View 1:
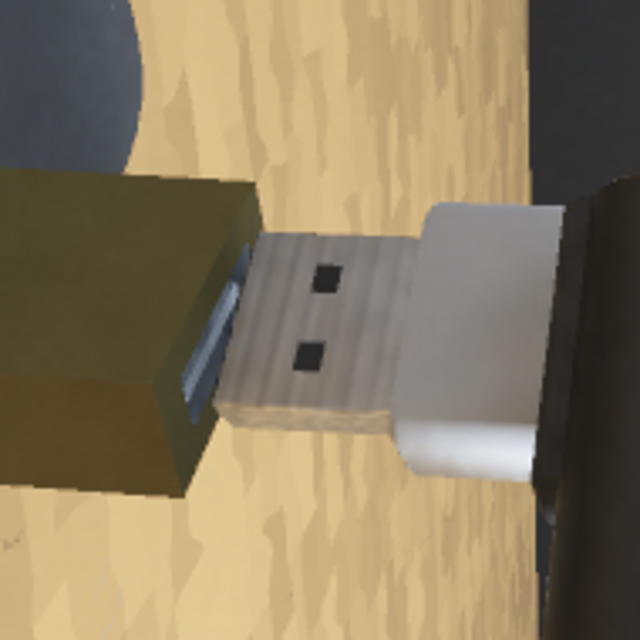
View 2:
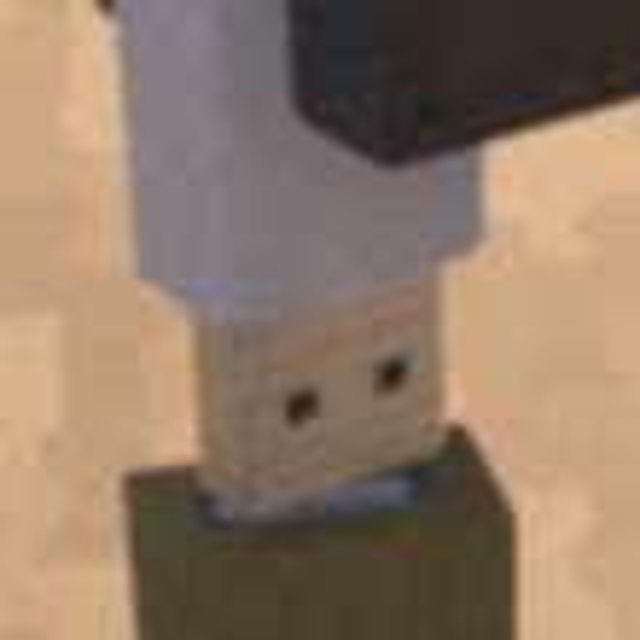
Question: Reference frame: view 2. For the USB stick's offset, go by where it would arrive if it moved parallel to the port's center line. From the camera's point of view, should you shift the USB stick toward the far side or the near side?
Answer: The far side
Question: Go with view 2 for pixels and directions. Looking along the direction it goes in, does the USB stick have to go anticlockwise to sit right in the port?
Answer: No
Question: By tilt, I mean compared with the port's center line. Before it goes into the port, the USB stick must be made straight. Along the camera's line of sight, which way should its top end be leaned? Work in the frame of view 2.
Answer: Away from the camera
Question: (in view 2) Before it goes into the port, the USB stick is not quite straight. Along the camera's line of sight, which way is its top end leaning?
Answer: Toward the camera
